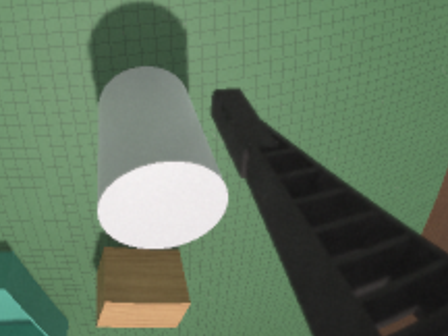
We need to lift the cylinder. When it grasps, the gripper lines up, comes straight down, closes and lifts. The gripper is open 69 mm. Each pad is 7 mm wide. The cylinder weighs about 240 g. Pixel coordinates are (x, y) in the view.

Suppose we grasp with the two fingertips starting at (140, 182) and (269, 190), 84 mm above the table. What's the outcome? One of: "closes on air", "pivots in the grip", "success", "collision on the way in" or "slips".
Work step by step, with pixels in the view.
Way in: a finger hits the cylinder at (120, 205).
Answer: collision on the way in
